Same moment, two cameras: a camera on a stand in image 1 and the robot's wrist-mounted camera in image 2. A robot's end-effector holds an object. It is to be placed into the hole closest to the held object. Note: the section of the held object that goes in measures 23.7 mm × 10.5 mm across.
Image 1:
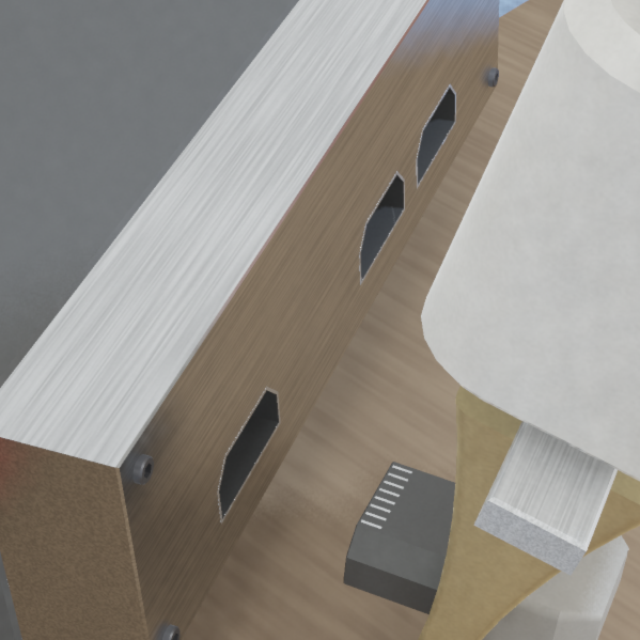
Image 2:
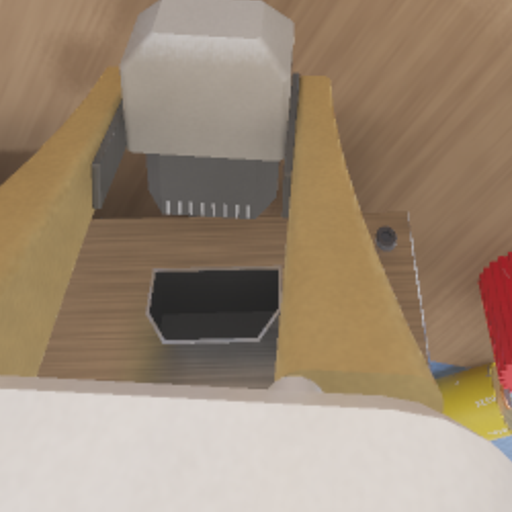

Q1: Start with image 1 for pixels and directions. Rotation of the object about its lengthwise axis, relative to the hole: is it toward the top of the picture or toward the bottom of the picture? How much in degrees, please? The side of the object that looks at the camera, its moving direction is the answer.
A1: Up, 4 deg
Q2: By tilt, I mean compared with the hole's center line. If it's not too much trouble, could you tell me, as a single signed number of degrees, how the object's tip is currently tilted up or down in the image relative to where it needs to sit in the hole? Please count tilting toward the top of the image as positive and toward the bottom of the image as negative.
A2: +5°
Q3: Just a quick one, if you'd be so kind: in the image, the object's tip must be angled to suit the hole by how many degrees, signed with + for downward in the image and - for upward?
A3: +5°
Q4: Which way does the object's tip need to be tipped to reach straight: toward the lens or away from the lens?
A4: Away from the lens, by 3°.
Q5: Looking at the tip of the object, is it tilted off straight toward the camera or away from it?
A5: Toward
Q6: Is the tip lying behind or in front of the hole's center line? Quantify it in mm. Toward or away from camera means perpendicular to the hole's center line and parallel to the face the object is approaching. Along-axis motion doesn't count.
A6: Behind, 6.9 mm
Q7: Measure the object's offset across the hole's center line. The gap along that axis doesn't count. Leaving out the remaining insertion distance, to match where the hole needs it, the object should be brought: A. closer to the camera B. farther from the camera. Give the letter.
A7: A
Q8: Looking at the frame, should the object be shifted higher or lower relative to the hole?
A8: Higher
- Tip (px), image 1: x=371, y=514
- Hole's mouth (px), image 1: x=249, y=446
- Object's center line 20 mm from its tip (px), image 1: x=483, y=553
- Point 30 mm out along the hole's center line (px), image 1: x=417, y=489
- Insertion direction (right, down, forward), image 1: [-0.93, -0.21, 0.30]
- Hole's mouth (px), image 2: x=214, y=303
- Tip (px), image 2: x=213, y=189
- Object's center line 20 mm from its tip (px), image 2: x=212, y=112
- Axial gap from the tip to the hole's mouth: 21.8 mm
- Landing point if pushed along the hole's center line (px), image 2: x=218, y=250
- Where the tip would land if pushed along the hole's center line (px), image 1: x=253, y=483
